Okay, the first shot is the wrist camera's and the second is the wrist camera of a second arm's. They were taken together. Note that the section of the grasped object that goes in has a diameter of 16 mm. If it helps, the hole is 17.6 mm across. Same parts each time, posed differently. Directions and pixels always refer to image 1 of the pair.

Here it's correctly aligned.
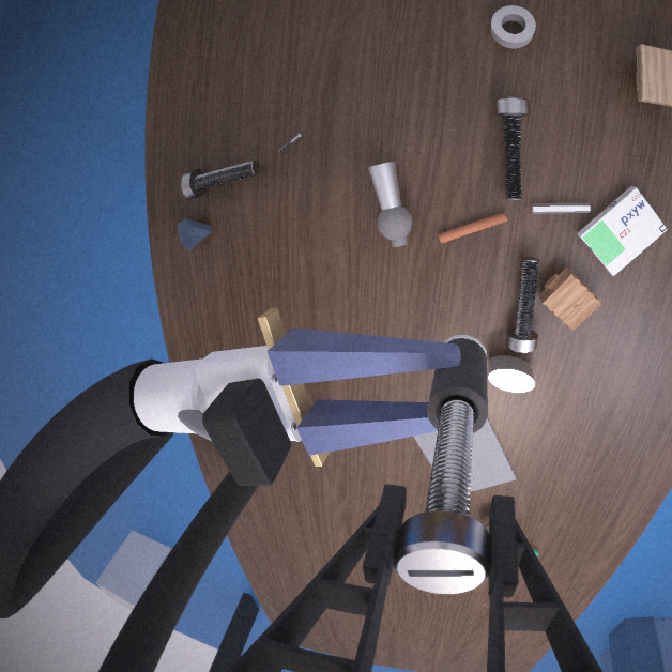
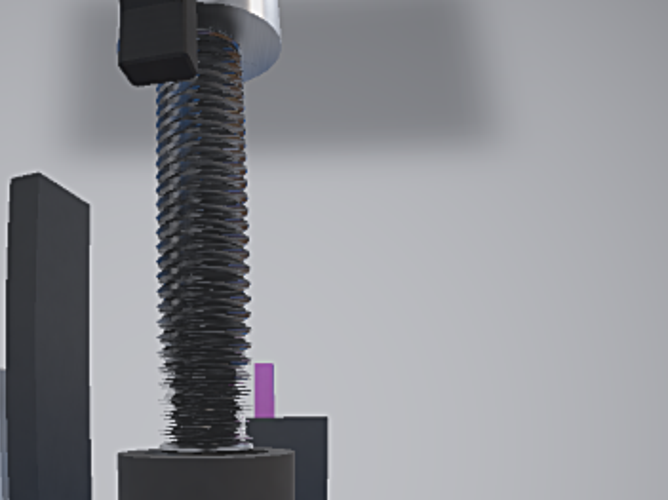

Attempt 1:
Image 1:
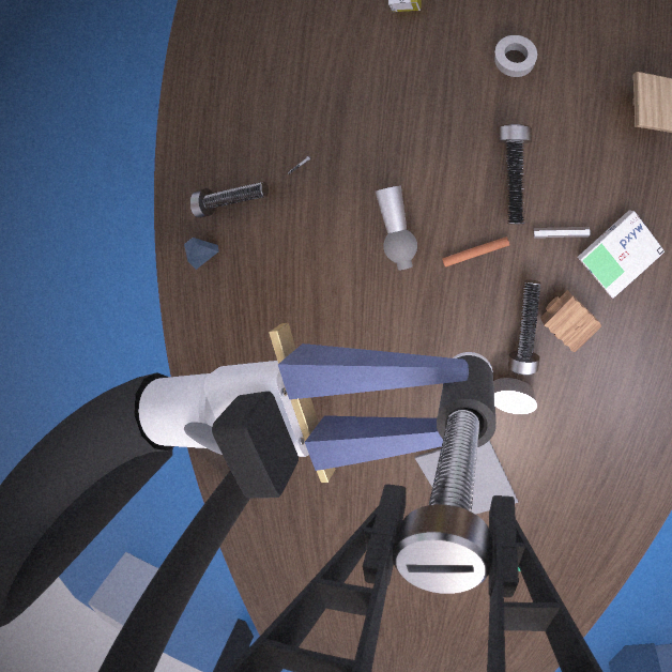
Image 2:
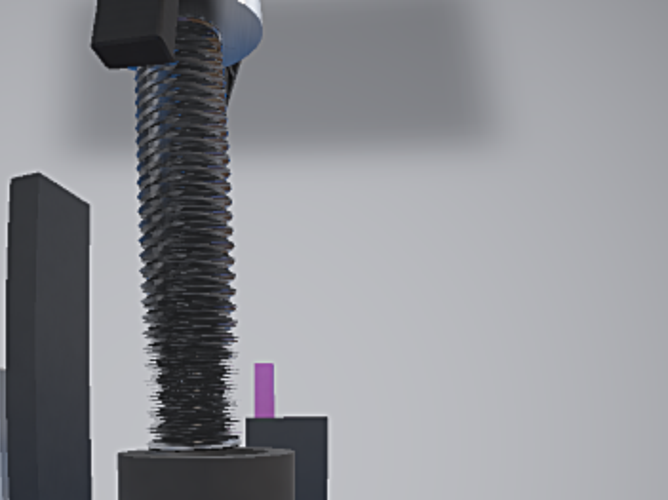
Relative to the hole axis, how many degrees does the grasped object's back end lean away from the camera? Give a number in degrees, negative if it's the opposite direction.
-1
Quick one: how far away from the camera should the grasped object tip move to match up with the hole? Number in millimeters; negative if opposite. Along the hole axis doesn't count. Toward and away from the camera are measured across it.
1.6
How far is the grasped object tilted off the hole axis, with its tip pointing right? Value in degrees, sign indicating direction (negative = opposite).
2

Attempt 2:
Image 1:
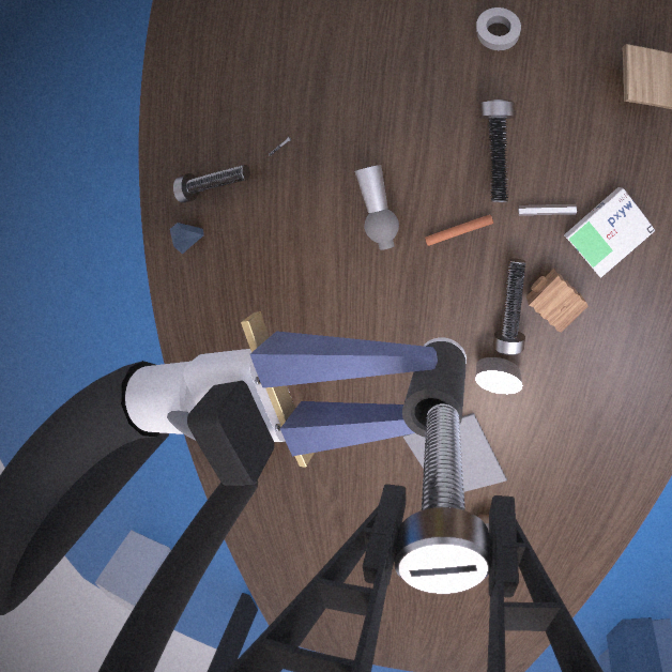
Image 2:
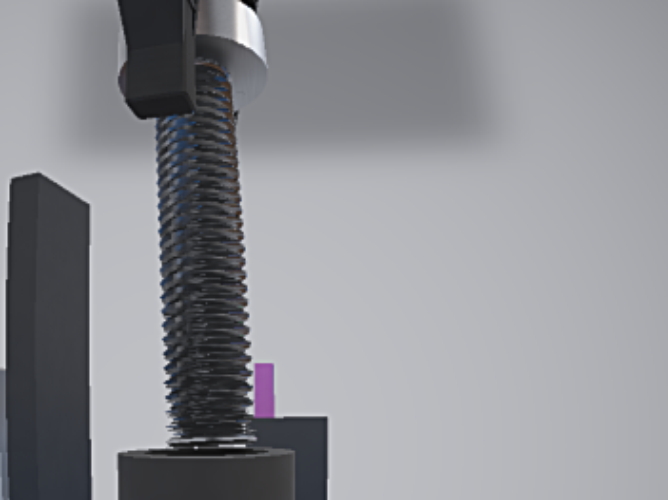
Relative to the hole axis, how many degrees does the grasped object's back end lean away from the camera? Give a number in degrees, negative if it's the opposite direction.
-3
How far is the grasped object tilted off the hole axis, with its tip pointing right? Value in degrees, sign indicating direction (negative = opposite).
-5
